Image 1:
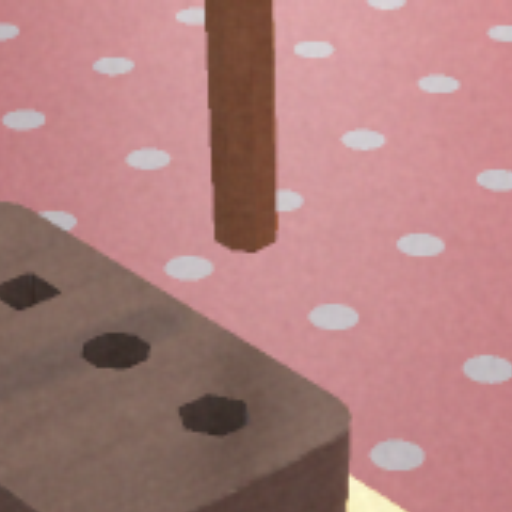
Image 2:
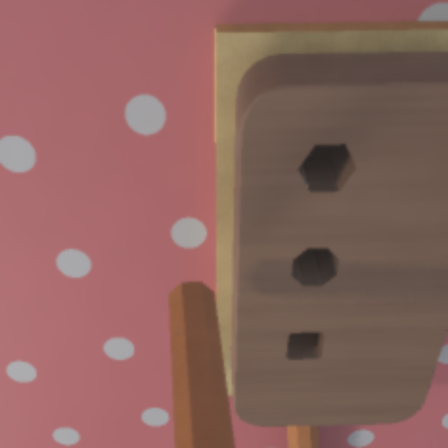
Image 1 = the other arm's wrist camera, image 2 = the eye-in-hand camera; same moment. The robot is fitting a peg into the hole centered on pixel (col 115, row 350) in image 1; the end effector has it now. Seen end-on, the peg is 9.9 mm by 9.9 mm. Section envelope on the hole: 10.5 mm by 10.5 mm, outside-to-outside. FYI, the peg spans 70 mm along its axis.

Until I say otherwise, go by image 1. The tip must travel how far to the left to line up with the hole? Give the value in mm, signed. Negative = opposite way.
21.1
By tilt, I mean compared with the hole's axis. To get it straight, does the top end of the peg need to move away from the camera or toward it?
Away
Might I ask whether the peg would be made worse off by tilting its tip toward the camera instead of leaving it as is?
No
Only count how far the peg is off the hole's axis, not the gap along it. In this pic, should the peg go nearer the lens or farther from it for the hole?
Nearer
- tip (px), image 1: [246, 237]
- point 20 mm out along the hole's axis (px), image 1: [109, 234]
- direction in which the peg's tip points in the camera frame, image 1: [0.01, 0.69, 0.72]
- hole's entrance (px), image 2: [315, 267]
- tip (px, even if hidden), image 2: [191, 299]
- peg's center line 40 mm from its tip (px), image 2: [203, 438]
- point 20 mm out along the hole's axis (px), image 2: [328, 324]
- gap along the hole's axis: 9.3 mm
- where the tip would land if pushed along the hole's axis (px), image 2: [191, 273]
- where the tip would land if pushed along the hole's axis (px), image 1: [246, 288]
